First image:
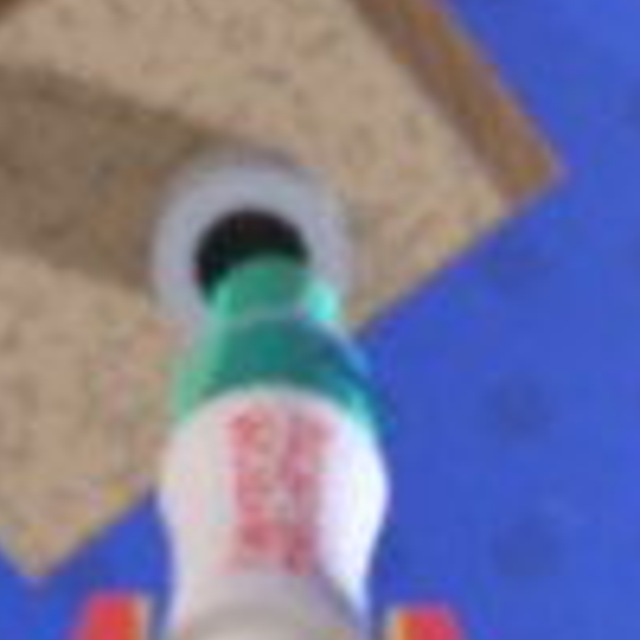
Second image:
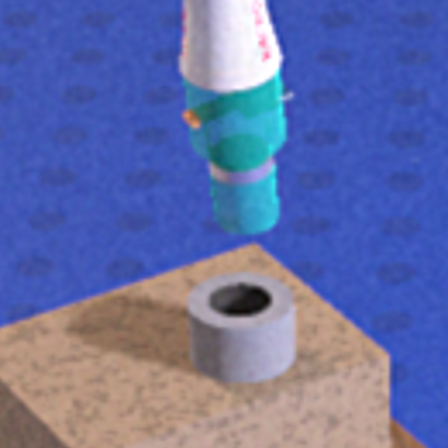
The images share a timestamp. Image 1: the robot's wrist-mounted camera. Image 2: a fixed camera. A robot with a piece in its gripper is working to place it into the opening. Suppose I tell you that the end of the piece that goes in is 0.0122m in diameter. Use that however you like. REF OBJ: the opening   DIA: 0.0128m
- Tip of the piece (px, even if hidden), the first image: [274, 314]
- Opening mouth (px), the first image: [251, 264]
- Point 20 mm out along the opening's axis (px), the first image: [255, 316]
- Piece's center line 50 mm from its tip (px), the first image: [269, 563]
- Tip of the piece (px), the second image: [246, 216]
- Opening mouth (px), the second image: [240, 300]
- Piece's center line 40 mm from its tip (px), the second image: [228, 50]
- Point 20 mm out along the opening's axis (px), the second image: [236, 213]
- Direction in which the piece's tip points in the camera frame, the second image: [0.18, 0.79, 0.59]
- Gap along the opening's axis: 19 mm
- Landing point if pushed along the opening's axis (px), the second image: [249, 300]
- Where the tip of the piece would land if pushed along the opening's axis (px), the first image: [269, 264]
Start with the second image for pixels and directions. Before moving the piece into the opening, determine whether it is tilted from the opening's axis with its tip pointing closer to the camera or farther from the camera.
Farther
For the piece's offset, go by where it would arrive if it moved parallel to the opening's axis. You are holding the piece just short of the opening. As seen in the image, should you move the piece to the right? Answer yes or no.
No
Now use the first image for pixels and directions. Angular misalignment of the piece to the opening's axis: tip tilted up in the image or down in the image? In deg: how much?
Up, 7 degrees
